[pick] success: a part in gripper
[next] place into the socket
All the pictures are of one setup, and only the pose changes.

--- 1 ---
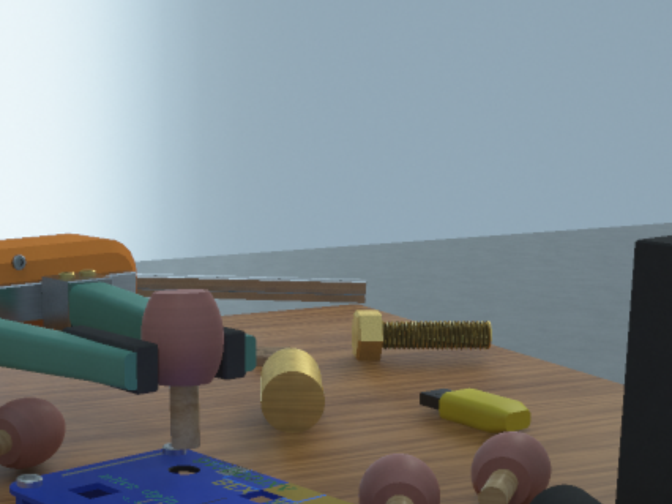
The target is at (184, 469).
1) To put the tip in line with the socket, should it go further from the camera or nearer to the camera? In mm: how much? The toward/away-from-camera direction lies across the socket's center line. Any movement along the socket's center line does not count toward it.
Further, 1.4 mm
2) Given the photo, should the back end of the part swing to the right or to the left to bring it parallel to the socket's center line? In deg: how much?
Right, 2.1 deg
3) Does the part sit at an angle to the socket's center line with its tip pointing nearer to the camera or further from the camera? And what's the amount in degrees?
Nearer, 5.4 deg
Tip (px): (185, 446)
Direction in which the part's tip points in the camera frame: [0.04, 0.99, 0.14]

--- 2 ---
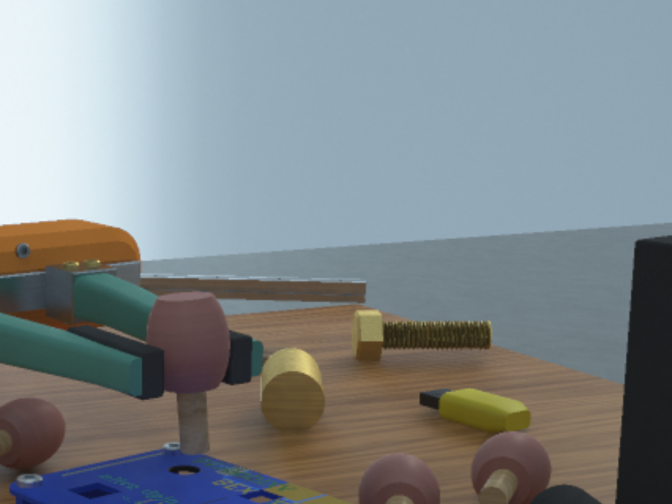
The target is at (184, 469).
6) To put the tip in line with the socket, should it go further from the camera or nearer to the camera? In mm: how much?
Further, 3.8 mm
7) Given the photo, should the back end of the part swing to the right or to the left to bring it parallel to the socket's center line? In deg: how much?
Right, 4.0 deg
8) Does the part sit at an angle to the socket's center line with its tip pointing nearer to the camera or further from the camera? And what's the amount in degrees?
Nearer, 1.7 deg
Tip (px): (195, 451)
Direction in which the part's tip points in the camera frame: [0.08, 0.98, 0.20]

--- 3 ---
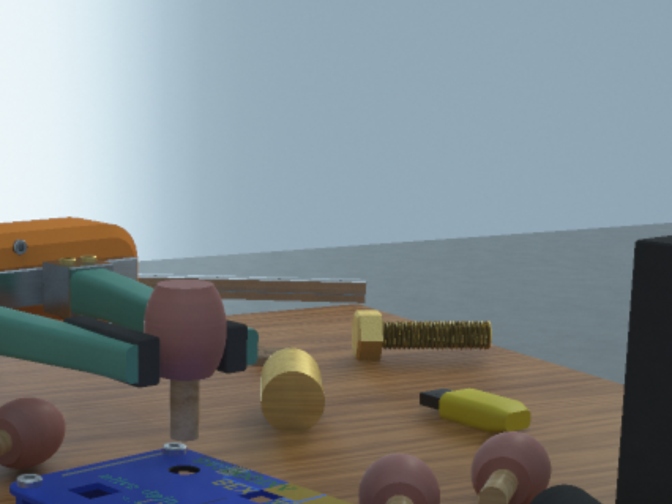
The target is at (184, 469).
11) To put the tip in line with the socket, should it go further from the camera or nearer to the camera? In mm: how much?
0.0 mm
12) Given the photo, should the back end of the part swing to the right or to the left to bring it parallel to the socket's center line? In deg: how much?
0.0 deg
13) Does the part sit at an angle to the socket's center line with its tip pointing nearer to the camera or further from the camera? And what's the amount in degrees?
0.0 deg
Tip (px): (184, 437)
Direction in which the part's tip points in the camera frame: [0.01, 0.97, 0.24]

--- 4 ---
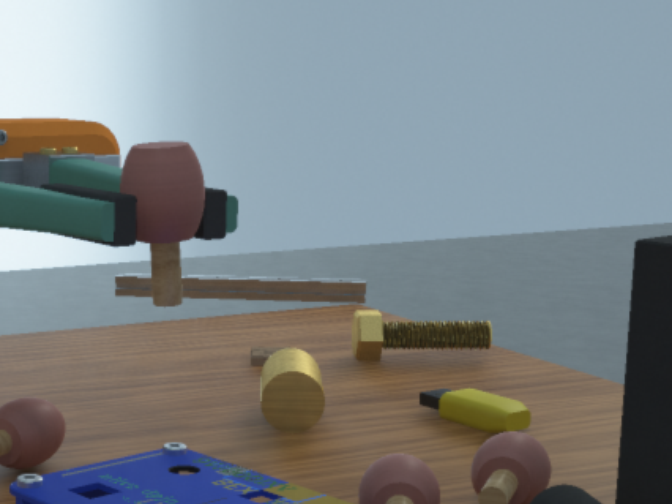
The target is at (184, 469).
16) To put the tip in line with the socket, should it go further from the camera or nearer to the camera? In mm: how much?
Nearer, 1.2 mm
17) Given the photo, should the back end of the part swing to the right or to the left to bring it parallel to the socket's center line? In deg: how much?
Right, 2.8 deg
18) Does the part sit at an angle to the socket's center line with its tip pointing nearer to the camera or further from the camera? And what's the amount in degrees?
Further, 1.9 deg
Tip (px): (167, 303)
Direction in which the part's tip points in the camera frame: [0.06, 0.96, 0.27]

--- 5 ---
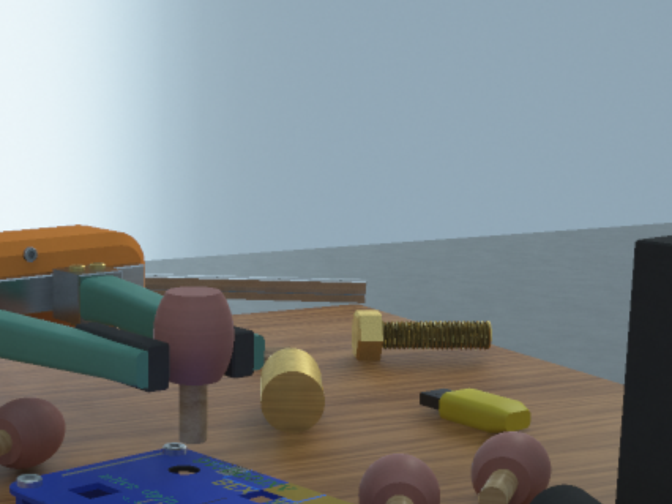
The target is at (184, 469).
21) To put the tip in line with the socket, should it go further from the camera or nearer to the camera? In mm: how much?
Nearer, 10.7 mm
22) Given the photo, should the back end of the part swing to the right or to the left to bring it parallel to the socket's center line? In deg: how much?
Right, 0.1 deg
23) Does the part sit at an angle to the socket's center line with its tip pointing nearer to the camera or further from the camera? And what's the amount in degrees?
Further, 0.6 deg
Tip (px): (192, 440)
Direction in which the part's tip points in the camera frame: [0.01, 0.97, 0.25]

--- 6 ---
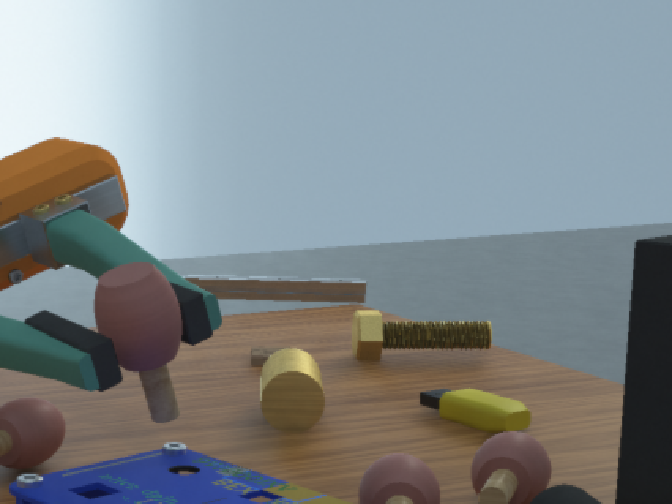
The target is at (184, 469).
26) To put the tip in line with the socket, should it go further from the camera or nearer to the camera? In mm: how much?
Further, 3.2 mm
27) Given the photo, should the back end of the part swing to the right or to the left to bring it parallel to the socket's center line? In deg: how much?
Right, 14.2 deg
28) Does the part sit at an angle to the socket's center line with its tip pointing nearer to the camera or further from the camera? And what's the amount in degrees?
Further, 12.0 deg
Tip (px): (166, 416)
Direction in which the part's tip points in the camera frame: [0.26, 0.87, 0.41]

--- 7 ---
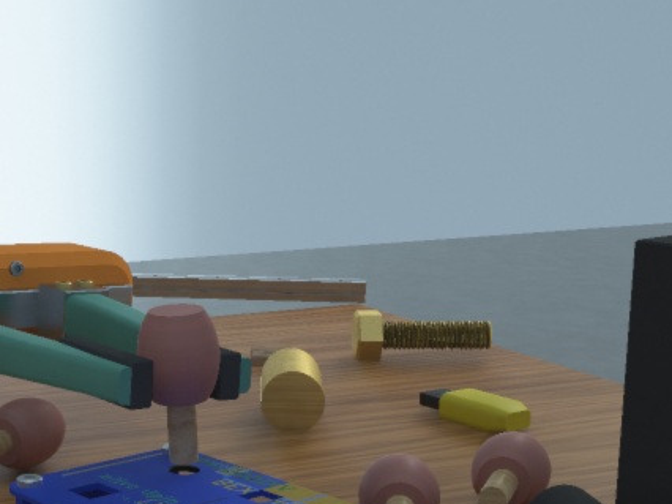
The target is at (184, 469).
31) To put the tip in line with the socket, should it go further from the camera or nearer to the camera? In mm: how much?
0.0 mm
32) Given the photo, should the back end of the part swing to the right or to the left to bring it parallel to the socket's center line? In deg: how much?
Right, 3.3 deg
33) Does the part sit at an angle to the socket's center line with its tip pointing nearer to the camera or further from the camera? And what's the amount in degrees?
Further, 2.2 deg
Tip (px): (184, 460)
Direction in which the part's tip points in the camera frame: [0.07, 0.96, 0.27]

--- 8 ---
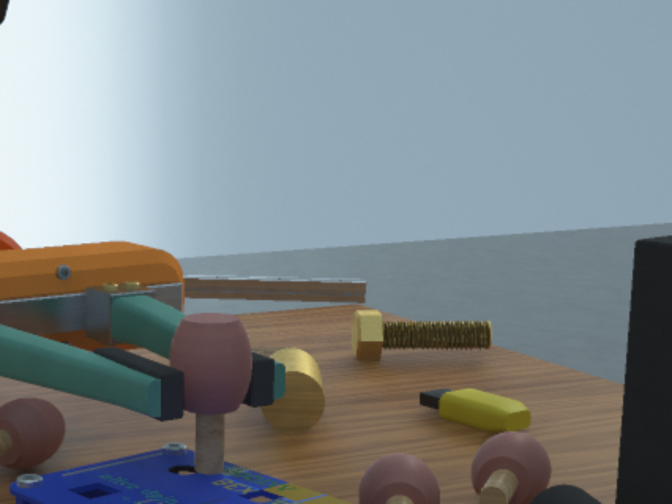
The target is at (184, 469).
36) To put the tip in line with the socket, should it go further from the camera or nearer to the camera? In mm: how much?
Further, 0.9 mm
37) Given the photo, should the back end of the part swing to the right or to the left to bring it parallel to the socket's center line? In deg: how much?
0.0 deg
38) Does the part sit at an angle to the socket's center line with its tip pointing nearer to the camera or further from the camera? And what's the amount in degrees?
0.0 deg
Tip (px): (209, 470)
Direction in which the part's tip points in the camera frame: [0.01, 0.97, 0.24]
